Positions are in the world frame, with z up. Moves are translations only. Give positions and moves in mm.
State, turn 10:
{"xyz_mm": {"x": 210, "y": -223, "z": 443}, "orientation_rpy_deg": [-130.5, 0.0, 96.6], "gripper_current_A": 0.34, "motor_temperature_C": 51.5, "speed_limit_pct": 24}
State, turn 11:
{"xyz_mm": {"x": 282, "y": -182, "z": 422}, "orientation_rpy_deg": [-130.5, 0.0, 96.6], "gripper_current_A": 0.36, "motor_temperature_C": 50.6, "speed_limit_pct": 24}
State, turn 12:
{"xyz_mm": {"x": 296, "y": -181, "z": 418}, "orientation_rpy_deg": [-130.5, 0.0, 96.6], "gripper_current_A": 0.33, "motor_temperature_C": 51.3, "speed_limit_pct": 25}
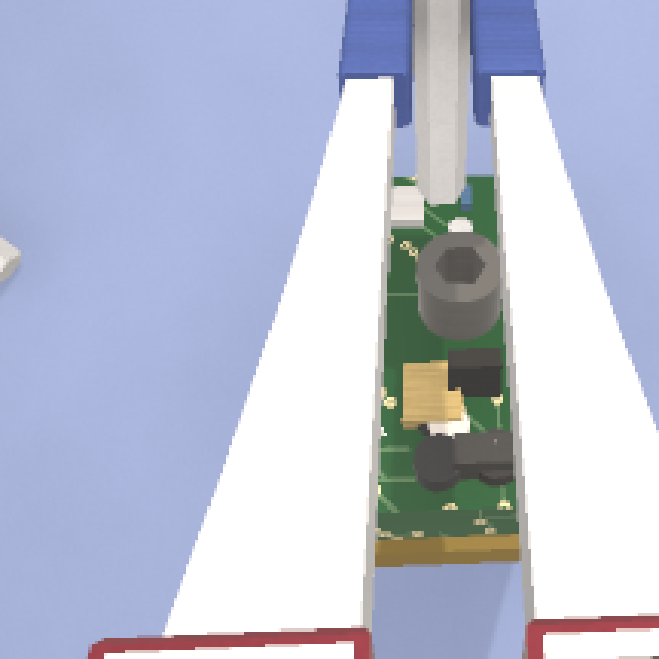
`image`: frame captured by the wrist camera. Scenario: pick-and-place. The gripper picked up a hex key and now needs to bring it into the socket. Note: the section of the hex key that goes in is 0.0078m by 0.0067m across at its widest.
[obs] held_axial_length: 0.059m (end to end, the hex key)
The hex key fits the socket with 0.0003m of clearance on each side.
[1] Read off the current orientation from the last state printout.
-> [-130.5, 0.0, 96.6]

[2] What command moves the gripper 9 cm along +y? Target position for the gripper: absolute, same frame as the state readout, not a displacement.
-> {"x": 296, "y": -91, "z": 418}
